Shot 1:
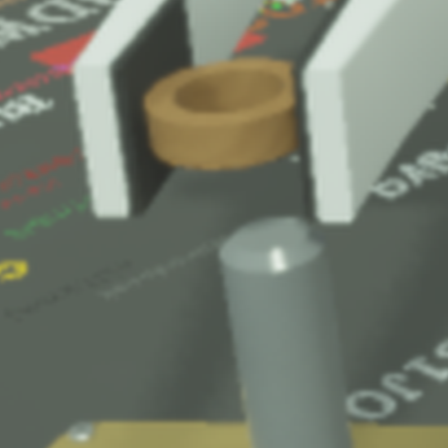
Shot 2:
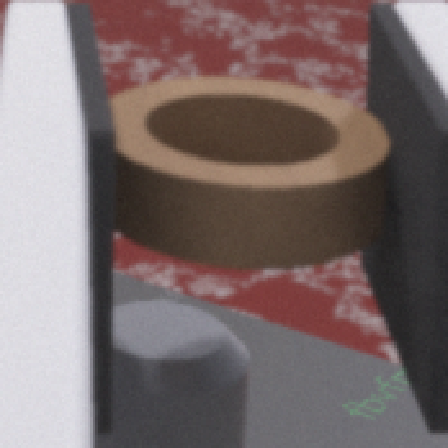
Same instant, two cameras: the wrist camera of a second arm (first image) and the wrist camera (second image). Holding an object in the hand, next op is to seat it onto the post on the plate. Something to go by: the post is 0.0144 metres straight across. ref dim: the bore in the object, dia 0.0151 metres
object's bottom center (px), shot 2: (237, 209)
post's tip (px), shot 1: (271, 234)
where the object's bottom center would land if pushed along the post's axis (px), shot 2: (228, 362)
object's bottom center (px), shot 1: (235, 134)
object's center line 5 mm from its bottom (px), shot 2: (240, 149)

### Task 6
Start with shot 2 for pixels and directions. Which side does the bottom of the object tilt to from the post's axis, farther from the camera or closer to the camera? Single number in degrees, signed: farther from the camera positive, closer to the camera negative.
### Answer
0
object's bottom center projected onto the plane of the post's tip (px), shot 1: (248, 216)
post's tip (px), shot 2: (162, 329)
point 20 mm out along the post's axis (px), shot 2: (173, 95)
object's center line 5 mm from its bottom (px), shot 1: (230, 102)
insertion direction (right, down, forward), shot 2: [-0.03, 0.98, 0.18]
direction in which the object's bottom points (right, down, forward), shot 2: [-0.03, 0.98, 0.18]

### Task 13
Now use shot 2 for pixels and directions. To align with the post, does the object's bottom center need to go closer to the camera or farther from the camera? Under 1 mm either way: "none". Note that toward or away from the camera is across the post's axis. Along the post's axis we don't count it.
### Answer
farther
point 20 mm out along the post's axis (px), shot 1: (252, 103)

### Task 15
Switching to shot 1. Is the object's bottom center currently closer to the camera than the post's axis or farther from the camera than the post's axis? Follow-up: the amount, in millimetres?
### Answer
farther, 6.6 mm

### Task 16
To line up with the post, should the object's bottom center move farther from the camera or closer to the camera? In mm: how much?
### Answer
closer, 6.6 mm

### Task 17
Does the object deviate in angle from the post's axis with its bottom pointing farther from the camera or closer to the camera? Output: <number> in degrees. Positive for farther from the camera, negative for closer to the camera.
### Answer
0

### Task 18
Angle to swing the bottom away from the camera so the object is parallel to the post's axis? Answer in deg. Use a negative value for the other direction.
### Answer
0
